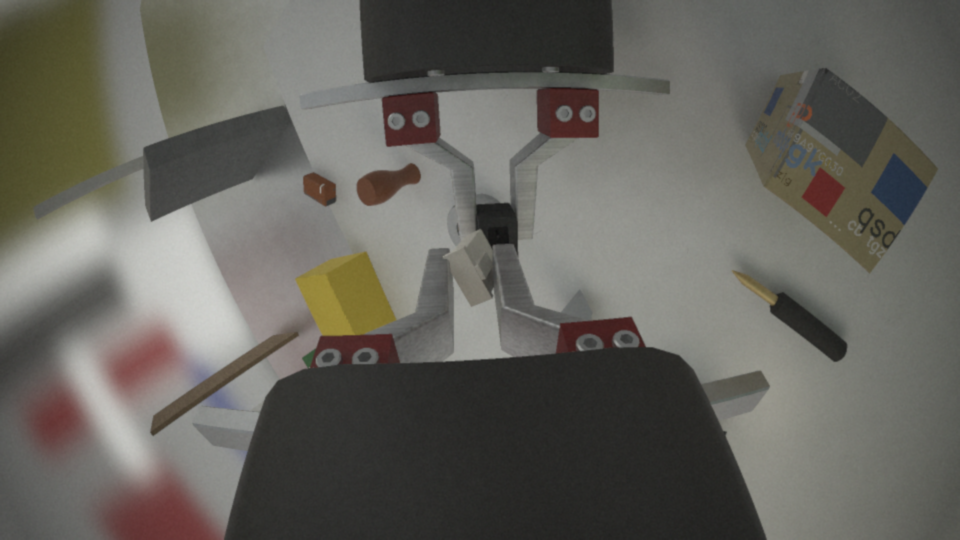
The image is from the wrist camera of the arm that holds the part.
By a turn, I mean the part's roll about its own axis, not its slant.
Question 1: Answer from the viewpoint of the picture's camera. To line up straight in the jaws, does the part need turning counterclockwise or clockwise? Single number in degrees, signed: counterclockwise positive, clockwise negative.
-26

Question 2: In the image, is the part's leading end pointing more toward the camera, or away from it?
Away

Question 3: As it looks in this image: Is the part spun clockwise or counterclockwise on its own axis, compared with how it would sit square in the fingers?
Counterclockwise

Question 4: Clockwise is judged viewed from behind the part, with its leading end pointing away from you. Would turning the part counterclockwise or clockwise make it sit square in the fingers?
Clockwise
